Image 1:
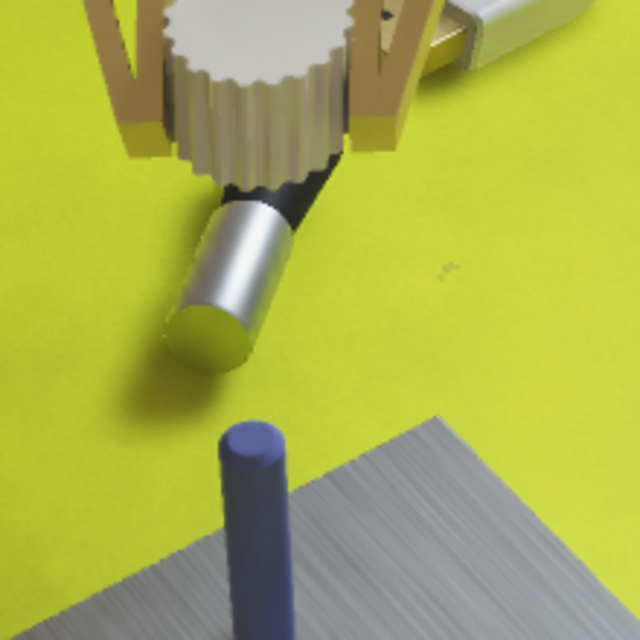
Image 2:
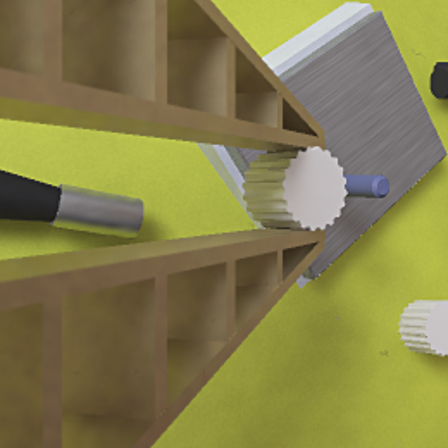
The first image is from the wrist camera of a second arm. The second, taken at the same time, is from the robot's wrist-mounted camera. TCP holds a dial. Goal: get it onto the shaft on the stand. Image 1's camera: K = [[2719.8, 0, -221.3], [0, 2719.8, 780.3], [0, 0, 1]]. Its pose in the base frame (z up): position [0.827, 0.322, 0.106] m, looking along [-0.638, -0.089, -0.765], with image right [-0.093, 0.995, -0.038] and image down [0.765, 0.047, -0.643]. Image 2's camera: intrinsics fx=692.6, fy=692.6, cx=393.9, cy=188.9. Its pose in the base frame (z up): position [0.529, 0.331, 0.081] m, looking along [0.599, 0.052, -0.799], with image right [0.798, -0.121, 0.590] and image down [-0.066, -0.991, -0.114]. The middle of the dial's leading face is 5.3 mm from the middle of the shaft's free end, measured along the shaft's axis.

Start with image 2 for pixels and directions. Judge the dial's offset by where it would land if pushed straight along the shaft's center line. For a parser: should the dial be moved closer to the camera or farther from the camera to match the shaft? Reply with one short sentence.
It should be moved farther from the camera.

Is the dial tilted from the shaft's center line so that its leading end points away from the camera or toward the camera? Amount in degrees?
toward, 5°

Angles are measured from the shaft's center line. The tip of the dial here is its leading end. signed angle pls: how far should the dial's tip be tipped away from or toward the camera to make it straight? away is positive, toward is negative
+5°

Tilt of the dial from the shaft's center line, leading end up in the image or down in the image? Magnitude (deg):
down, 2°

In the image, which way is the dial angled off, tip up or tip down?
Tip down

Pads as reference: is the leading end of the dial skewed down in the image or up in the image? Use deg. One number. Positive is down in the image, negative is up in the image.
1

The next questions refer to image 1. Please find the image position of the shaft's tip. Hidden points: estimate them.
(251, 438)

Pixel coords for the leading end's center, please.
(259, 123)

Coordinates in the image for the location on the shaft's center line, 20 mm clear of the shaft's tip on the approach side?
(240, 282)

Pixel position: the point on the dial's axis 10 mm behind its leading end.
(258, 49)

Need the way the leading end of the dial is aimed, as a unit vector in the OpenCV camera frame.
[0.16, 0.51, 0.85]

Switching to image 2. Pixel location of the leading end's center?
(275, 189)

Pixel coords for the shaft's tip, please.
(383, 186)

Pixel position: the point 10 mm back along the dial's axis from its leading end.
(303, 188)

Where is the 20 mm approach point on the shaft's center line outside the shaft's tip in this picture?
(436, 188)

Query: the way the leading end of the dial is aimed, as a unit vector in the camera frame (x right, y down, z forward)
[-0.73, 0.02, 0.69]

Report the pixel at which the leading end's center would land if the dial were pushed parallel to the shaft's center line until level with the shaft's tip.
(263, 189)

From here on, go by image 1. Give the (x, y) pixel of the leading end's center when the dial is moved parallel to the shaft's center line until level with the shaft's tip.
(261, 164)
